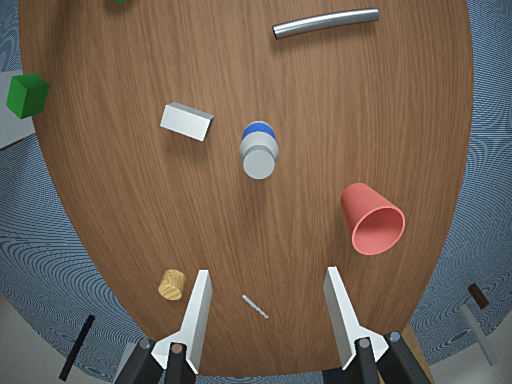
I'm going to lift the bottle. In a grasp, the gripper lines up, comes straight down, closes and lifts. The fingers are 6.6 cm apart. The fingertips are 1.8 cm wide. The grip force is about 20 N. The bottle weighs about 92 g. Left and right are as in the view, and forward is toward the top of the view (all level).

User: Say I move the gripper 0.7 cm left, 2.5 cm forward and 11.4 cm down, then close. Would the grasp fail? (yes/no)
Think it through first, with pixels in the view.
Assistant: Open fingertips: [221, 167] and [292, 166]
Their height above the table: 10.9 cm
Way in: clear.
The fingers overlap it by 0.4 cm from their tips.
Width at the pads: 2.7 cm
Once gripped, the pads press on it head-on.
Weight: about 92 g
Center of mass: [258, 145], 0.4 cm horizontally from the middle of where it's gripped
The pads can hold that.
Answer: no
